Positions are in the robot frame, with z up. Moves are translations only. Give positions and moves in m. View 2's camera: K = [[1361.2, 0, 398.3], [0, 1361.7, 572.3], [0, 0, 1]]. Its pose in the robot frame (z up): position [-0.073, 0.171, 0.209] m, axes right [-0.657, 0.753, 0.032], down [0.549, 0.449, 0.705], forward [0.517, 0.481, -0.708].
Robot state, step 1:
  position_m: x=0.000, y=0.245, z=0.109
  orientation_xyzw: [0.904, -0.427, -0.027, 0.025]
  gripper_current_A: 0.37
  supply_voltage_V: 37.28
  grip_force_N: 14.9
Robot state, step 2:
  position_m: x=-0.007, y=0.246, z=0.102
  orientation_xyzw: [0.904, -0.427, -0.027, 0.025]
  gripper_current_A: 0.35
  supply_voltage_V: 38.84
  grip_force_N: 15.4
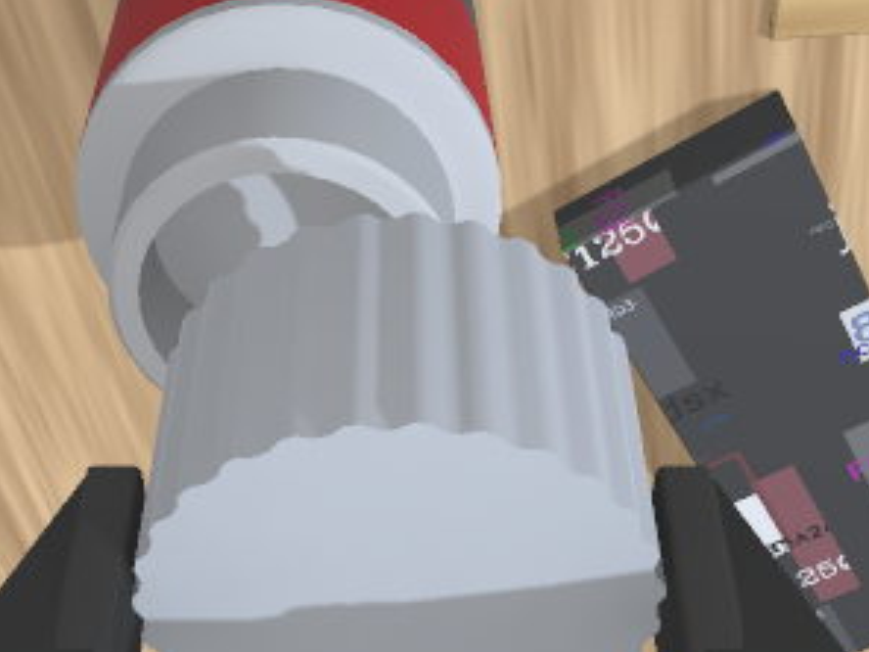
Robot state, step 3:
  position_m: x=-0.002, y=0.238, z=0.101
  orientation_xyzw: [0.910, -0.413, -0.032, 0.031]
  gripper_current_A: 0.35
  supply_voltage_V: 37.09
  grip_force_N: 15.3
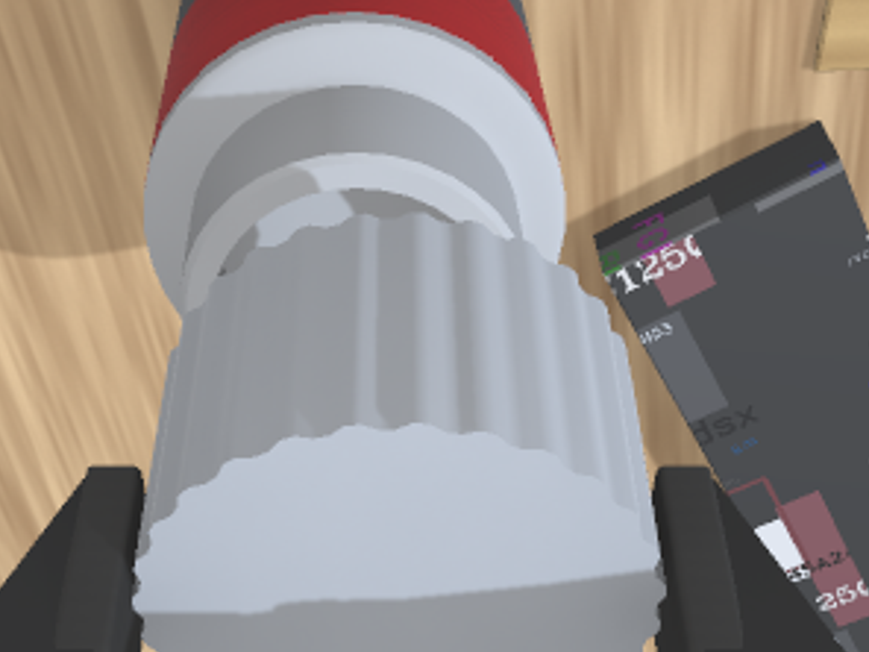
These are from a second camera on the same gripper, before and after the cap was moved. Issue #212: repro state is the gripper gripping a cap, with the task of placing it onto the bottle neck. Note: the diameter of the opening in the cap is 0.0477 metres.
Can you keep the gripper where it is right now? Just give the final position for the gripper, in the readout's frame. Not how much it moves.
x=-0.002, y=0.238, z=0.101

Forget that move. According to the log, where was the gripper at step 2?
x=-0.007, y=0.246, z=0.102
